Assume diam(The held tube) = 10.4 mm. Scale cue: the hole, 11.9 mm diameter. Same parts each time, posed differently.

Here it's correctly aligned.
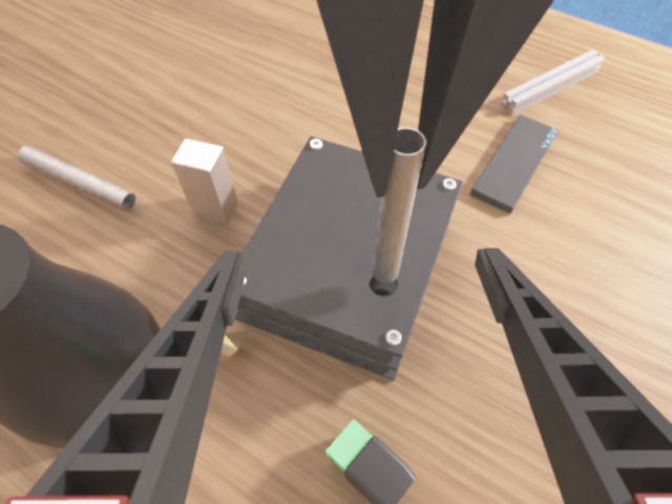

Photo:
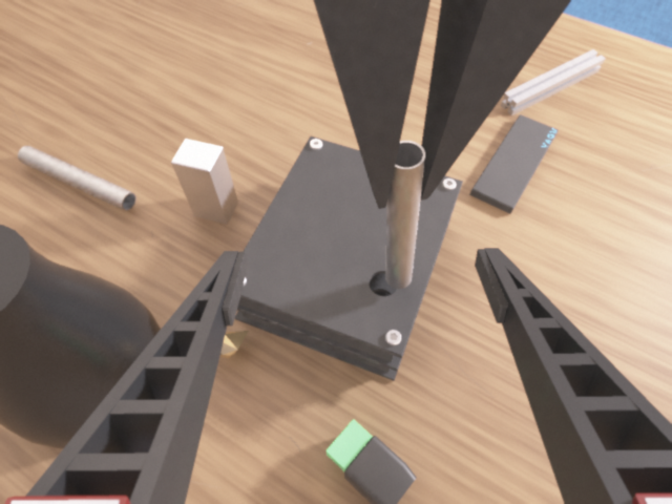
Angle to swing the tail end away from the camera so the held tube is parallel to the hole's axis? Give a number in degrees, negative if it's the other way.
1
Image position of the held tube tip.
[398, 277]
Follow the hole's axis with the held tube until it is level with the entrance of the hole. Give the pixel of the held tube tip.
[397, 284]
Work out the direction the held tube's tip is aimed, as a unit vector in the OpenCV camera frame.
[0.08, 0.51, 0.86]
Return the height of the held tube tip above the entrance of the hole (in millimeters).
6 mm
